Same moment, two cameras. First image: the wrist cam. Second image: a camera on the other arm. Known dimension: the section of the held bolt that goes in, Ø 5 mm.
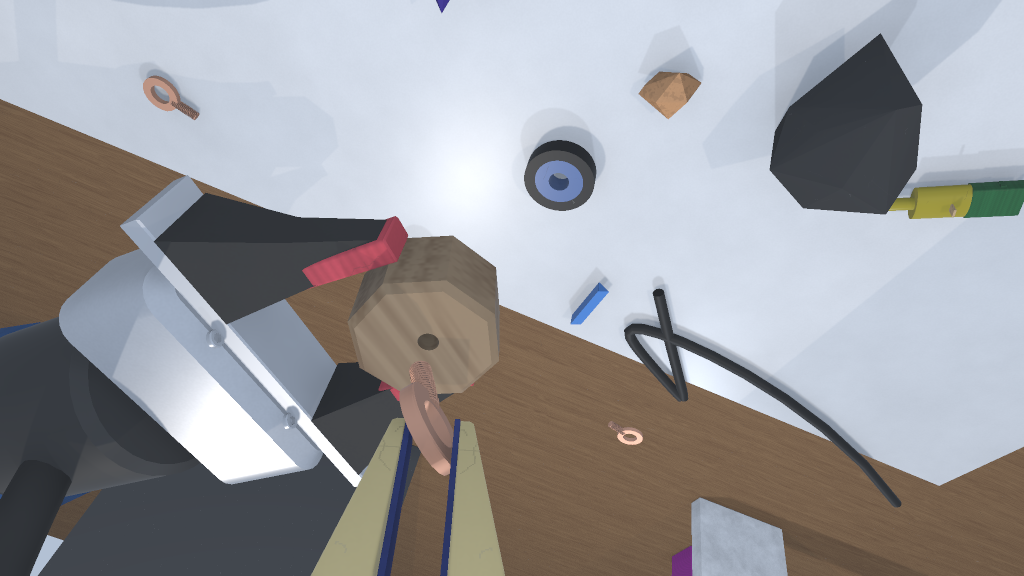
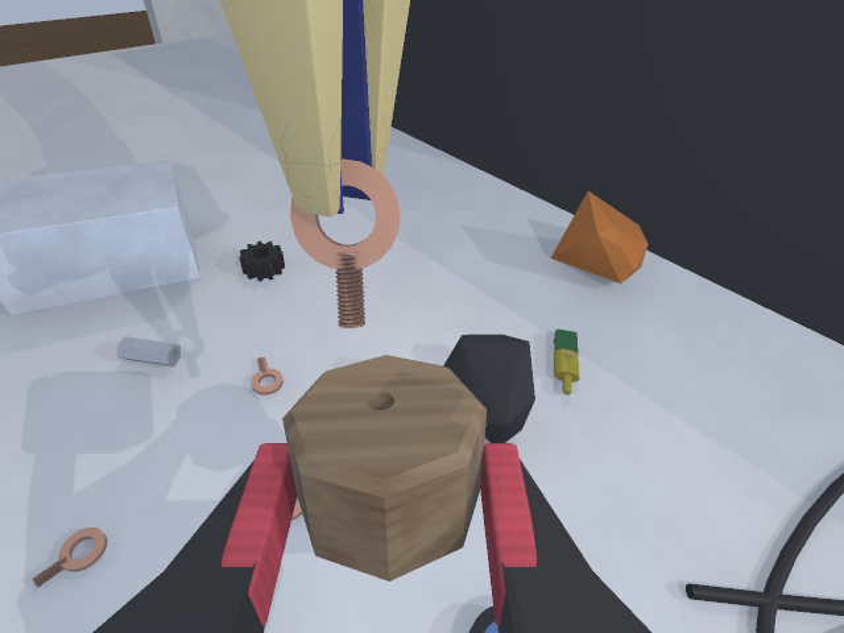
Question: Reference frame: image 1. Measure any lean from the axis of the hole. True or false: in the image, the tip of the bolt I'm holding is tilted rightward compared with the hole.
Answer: False
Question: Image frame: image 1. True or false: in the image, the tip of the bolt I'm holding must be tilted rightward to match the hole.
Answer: True
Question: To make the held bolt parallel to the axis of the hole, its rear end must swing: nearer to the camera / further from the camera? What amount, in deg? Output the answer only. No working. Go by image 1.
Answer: further, 8.9°
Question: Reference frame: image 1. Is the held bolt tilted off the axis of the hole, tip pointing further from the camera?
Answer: yes
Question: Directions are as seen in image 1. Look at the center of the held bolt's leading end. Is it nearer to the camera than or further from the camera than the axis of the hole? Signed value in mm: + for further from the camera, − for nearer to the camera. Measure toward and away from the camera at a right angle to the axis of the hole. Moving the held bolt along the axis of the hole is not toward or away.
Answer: -5.0
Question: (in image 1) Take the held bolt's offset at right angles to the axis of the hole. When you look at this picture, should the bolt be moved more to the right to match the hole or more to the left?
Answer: right
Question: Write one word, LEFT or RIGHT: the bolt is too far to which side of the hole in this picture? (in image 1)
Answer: LEFT
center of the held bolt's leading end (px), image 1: (420, 369)
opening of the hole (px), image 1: (428, 342)
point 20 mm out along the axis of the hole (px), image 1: (418, 400)
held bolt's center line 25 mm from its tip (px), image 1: (435, 448)
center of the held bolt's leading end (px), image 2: (351, 325)
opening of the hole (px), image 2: (380, 401)
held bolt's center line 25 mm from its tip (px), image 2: (344, 180)
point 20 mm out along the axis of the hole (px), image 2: (375, 309)
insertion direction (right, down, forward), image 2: [0.01, 0.88, 0.48]
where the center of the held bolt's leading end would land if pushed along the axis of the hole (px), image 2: (358, 393)
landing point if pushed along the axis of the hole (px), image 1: (427, 325)
